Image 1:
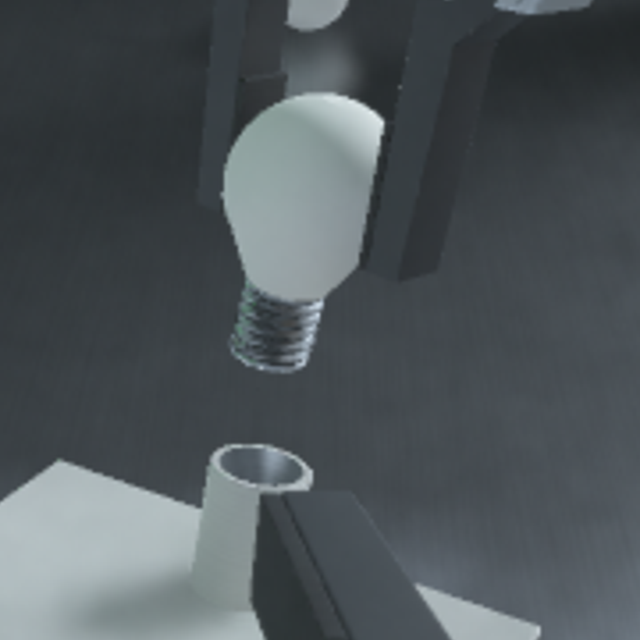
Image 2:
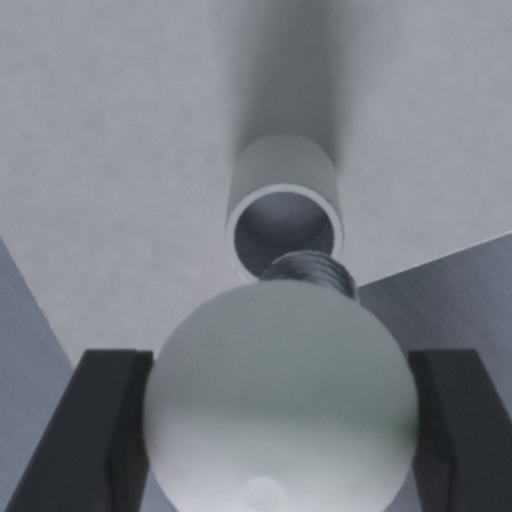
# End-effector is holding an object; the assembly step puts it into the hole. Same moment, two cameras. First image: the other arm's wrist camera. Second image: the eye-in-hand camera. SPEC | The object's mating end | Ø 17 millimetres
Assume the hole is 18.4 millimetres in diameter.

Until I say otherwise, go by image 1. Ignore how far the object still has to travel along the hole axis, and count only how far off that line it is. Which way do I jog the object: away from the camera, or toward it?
toward
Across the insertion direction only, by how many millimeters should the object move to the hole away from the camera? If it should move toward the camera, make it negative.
-2 mm
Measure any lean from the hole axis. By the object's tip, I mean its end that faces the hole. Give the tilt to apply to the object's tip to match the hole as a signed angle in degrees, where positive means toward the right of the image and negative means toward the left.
+4°
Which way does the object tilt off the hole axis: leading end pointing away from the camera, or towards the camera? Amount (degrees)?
5 deg away
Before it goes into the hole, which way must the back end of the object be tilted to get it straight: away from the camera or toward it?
The back end must be tilted 5° away from the camera.
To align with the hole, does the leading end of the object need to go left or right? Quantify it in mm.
3 mm right
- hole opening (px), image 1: (261, 466)
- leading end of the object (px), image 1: (267, 353)
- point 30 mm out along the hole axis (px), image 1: (285, 338)
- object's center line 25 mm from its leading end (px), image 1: (297, 245)
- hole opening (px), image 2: (284, 239)
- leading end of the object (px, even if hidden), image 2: (307, 297)
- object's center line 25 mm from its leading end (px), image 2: (291, 369)
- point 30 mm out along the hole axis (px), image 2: (284, 311)
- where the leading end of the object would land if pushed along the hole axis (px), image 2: (304, 238)
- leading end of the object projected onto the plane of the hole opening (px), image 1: (248, 459)
